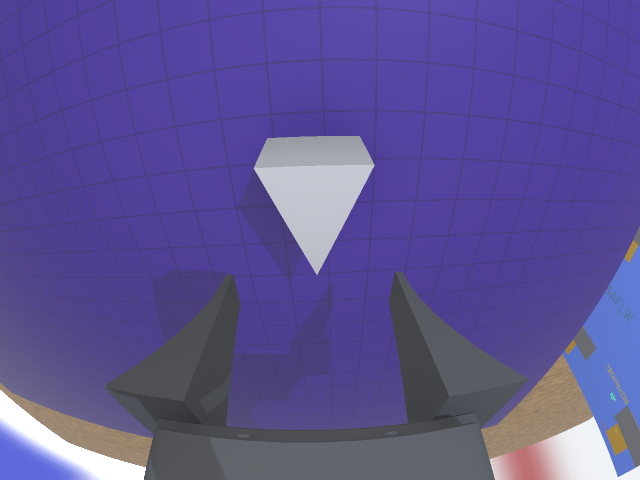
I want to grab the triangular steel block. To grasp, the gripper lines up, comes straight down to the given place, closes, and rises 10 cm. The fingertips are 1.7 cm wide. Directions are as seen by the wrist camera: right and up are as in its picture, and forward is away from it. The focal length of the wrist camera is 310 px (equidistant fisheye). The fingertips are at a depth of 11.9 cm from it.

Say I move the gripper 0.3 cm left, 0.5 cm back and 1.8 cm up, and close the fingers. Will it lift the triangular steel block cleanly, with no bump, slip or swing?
No

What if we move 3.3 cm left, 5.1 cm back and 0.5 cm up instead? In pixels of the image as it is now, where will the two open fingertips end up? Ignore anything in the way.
(81, 291) and (299, 299)

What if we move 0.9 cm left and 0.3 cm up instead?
(216, 280) and (370, 279)

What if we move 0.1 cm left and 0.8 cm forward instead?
(239, 286) and (385, 284)

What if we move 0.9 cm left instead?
(215, 288) and (369, 287)

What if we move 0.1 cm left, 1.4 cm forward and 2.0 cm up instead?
(243, 237) and (383, 235)

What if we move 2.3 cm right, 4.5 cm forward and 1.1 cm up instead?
(302, 256) and (413, 254)

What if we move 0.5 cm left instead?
(224, 289) and (379, 287)
